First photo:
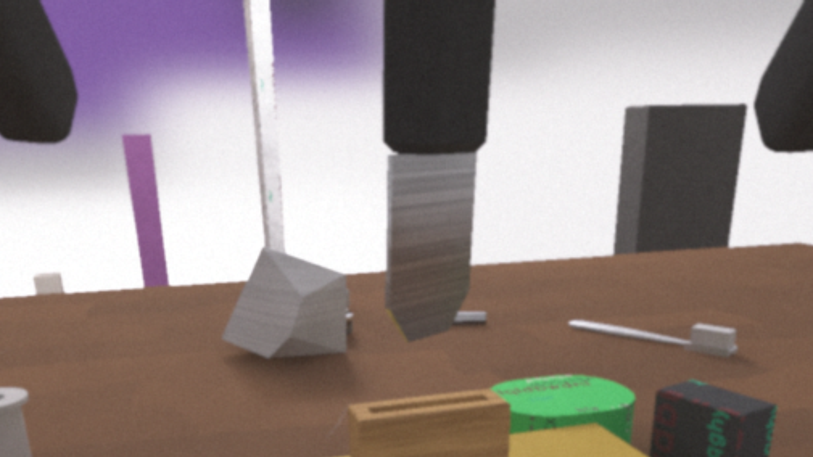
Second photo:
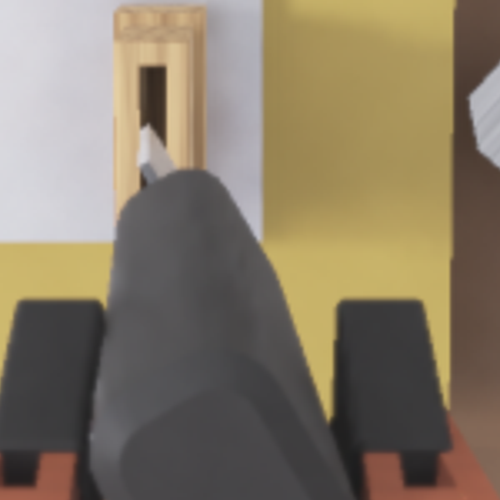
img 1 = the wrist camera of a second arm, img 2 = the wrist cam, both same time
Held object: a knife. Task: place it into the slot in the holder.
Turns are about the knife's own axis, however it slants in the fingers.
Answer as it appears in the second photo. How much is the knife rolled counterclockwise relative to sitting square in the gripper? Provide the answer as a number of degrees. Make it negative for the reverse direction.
30.4
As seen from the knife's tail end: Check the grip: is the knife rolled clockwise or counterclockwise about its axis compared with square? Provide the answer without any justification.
counterclockwise
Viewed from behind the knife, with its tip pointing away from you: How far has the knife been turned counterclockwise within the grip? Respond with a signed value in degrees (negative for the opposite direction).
30.4
